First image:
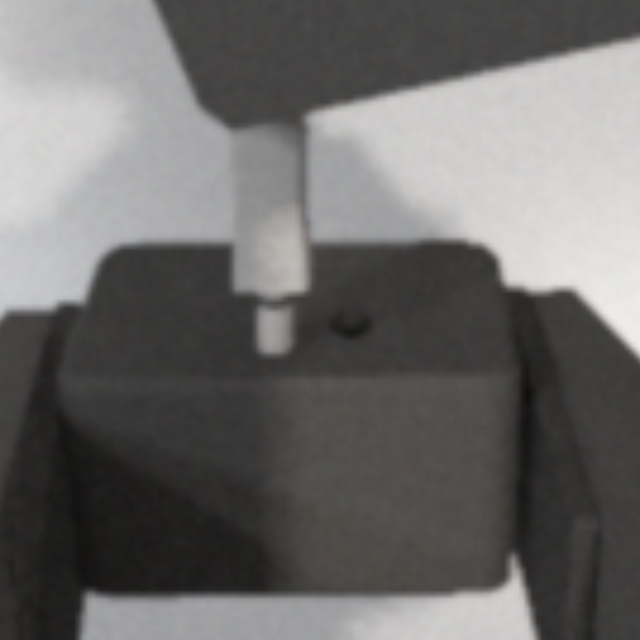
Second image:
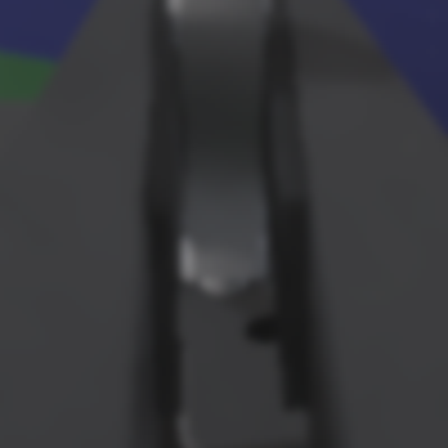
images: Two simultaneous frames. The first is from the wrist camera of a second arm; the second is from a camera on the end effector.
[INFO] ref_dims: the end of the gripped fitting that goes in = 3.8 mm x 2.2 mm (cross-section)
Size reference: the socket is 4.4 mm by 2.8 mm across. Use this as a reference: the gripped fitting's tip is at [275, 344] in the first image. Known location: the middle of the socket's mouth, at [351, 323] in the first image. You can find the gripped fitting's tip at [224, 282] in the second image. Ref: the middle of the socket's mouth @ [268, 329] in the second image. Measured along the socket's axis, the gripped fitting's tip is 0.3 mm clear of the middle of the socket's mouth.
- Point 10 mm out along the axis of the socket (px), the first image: [349, 180]
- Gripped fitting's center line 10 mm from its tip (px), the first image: [271, 191]
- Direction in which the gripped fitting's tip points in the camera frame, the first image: [0.01, 0.95, 0.32]
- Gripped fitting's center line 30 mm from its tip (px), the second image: [221, 70]
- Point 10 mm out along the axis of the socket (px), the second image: [254, 269]
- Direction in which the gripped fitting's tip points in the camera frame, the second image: [-0.04, 0.67, 0.74]
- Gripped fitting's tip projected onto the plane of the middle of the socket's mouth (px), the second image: [224, 284]
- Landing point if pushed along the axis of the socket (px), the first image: [276, 349]

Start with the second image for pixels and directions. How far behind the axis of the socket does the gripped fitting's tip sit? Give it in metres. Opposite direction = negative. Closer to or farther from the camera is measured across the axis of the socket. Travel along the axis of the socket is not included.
0.0053

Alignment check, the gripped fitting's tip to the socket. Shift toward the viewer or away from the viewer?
Toward

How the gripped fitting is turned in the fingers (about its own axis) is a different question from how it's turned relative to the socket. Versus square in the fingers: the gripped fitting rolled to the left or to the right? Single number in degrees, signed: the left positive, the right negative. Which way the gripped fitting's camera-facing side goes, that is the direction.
0

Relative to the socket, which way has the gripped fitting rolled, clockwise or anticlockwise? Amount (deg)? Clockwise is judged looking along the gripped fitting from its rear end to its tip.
Clockwise, 1°

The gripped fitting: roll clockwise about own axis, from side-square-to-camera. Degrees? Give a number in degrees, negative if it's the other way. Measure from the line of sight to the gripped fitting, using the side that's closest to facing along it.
-1

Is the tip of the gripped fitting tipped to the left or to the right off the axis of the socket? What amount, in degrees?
Left, 7°

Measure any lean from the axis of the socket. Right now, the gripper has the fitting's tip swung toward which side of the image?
Left
